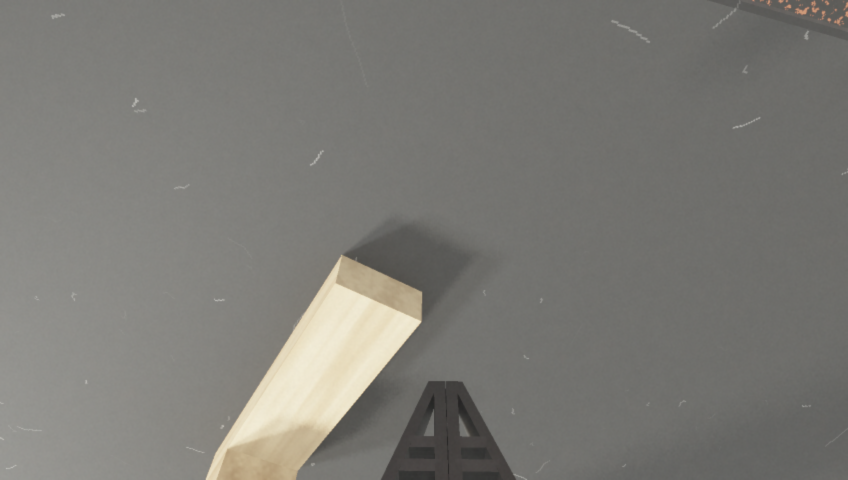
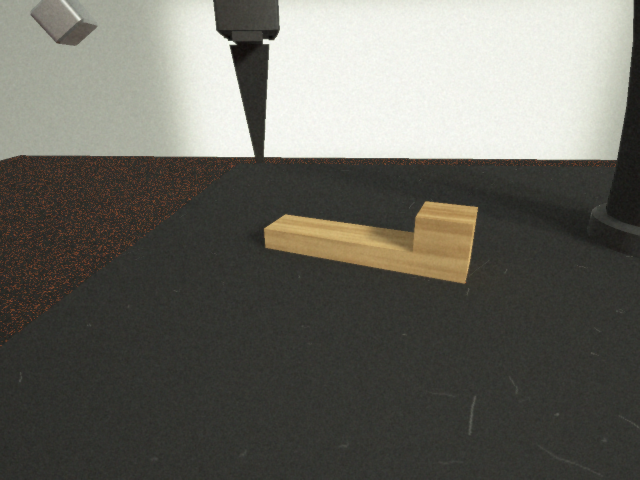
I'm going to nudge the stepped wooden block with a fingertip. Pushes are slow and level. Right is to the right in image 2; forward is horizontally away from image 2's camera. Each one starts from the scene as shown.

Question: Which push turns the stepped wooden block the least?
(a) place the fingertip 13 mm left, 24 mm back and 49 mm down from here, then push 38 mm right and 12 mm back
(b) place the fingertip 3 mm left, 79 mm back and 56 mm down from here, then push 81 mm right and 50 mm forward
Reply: (a)

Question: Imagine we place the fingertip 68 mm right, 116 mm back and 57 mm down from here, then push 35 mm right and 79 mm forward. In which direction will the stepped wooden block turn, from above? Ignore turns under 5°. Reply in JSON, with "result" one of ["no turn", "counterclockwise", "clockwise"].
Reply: {"result": "clockwise"}

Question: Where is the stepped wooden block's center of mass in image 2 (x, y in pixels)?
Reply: (383, 240)

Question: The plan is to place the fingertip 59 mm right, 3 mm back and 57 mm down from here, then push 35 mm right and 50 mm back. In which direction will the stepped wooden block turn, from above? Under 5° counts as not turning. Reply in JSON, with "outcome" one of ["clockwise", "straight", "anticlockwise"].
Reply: {"outcome": "anticlockwise"}

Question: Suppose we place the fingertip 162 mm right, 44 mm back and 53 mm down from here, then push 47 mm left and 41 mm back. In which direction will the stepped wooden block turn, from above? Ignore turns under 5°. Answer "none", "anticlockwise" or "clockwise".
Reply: clockwise

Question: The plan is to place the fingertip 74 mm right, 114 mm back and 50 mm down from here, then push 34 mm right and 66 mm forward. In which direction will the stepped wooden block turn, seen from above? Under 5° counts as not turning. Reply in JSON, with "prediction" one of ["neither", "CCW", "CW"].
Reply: {"prediction": "CCW"}
